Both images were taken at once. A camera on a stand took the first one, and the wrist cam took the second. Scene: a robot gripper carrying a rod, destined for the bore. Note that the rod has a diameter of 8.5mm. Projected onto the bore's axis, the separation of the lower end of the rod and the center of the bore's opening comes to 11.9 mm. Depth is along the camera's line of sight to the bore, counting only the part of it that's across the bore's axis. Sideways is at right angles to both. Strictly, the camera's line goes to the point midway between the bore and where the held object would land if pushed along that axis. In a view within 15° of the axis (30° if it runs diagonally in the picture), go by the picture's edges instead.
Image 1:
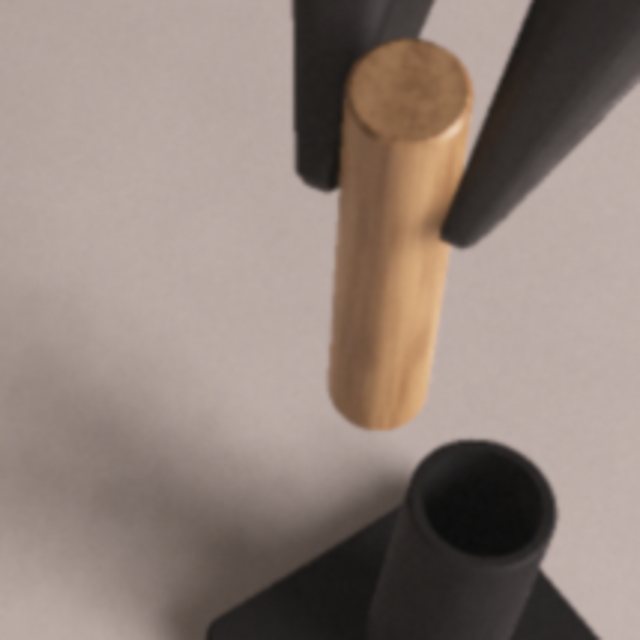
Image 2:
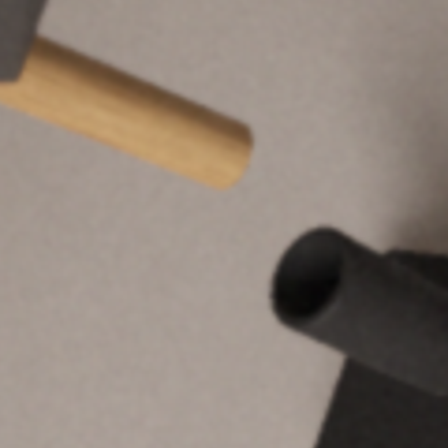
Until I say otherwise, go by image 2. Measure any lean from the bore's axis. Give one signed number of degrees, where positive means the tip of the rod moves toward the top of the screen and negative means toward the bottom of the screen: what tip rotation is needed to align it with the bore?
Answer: -6
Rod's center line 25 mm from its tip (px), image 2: [48, 80]
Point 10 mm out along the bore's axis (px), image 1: [501, 450]
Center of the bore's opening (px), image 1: [482, 503]
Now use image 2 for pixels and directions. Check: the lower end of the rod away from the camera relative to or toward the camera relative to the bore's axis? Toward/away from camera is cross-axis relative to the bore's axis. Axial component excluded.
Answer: Away
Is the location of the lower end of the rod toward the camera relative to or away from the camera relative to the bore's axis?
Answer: Away
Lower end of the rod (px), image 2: [234, 157]
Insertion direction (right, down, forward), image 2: [0.75, 0.41, 0.52]
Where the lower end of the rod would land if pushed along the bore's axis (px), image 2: [301, 196]
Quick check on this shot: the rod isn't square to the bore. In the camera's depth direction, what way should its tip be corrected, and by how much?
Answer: Away from the camera, 8°
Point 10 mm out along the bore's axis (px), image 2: [250, 246]
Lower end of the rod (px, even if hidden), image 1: [377, 386]
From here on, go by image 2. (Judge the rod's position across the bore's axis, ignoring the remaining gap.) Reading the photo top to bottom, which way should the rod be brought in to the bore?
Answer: Toward the bottom
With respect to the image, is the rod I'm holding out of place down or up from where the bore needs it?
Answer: up
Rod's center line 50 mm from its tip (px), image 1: [405, 131]
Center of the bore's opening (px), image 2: [308, 276]
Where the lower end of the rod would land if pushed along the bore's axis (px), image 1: [360, 450]
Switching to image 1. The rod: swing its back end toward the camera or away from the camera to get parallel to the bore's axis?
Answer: Away
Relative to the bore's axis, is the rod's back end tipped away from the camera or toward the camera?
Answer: Toward
